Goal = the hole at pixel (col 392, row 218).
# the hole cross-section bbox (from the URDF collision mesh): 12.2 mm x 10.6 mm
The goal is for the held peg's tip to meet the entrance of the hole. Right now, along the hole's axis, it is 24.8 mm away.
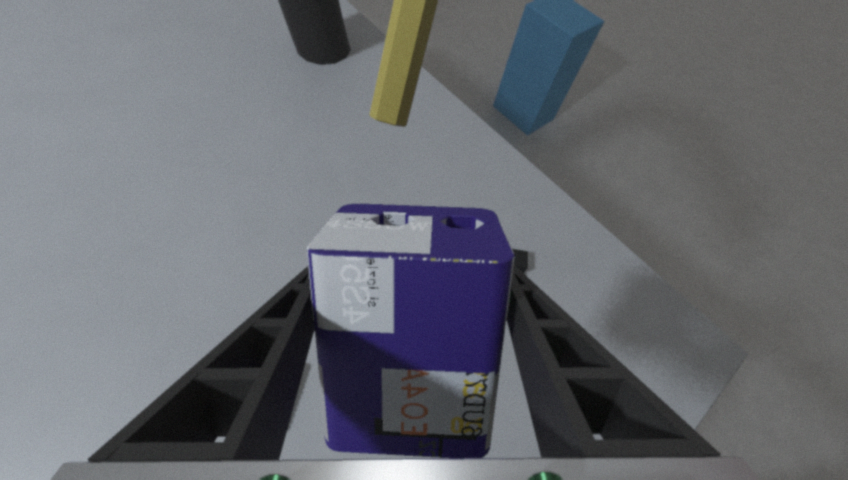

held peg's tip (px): x=387, y=122
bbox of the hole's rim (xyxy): [371, 212, 413, 225]
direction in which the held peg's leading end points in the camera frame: [-0.27, 0.90, 0.35]
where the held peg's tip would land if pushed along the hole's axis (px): x=388, y=209
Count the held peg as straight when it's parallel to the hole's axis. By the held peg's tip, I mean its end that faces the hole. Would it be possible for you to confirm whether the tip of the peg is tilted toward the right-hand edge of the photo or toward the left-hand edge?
It is tilted toward the left-hand edge.
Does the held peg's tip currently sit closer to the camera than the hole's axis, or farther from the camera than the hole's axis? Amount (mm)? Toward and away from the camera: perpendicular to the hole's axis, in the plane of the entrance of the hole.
farther, 8.4 mm
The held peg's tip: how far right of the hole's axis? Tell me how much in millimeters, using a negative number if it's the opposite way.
-1.2
